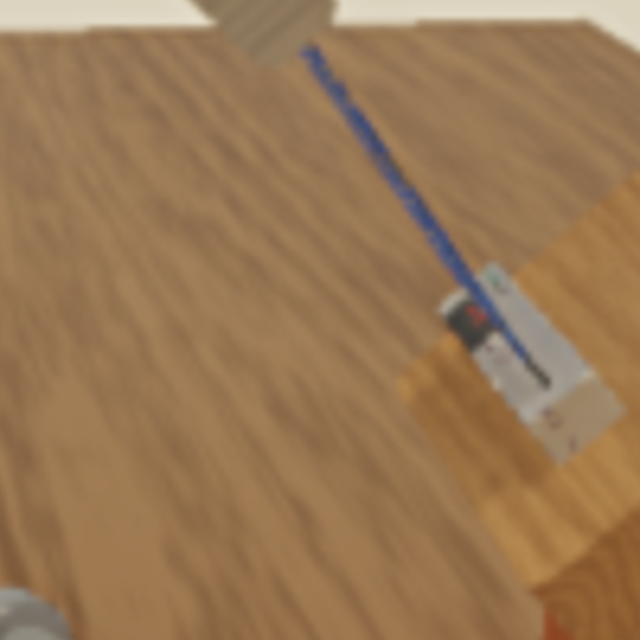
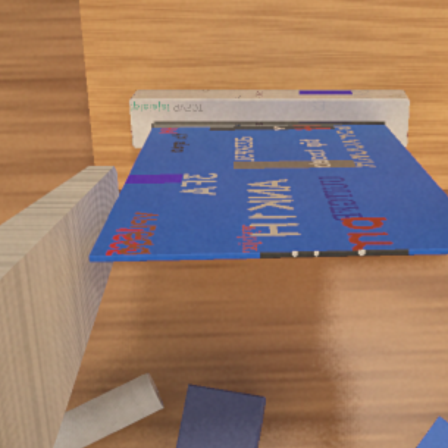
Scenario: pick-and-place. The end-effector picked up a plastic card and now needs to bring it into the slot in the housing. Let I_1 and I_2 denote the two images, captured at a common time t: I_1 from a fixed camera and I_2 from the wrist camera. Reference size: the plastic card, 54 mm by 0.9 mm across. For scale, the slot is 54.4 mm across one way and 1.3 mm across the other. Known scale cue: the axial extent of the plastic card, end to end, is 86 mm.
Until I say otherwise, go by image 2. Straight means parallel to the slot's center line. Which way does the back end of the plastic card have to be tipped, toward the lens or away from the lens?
Away from the lens
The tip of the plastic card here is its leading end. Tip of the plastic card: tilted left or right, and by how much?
Left by 3°
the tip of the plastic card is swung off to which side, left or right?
left
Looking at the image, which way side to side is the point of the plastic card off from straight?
Left
